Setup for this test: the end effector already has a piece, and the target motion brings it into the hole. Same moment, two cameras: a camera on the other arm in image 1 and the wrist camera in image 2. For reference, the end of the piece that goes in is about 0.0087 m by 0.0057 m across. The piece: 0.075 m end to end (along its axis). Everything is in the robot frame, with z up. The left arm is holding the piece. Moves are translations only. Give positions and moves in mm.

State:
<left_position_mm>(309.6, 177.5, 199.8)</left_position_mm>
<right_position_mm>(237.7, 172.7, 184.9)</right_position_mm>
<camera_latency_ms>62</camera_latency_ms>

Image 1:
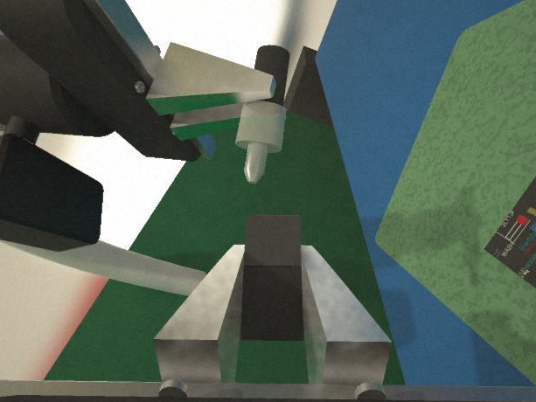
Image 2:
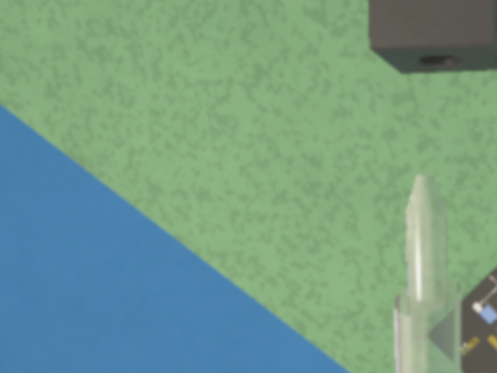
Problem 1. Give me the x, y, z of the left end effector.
(309.6, 177.5, 199.8)
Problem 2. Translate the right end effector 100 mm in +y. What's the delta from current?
(0.0, 100.0, 0.0)
